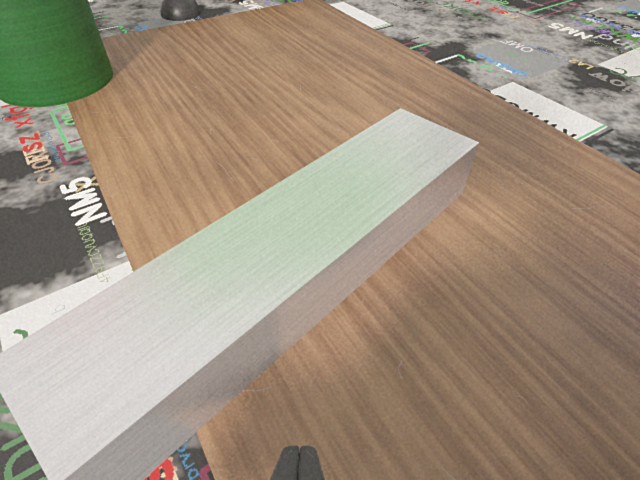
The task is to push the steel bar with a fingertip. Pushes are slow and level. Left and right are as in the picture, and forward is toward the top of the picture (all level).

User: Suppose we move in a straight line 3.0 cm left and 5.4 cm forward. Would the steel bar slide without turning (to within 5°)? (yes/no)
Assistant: no

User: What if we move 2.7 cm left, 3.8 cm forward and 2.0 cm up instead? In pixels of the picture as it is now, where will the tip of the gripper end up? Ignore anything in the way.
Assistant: (209, 291)

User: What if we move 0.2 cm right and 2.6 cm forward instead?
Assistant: (310, 362)

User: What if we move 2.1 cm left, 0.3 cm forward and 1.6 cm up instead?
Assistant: (211, 421)

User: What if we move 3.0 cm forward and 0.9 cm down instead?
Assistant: (303, 367)
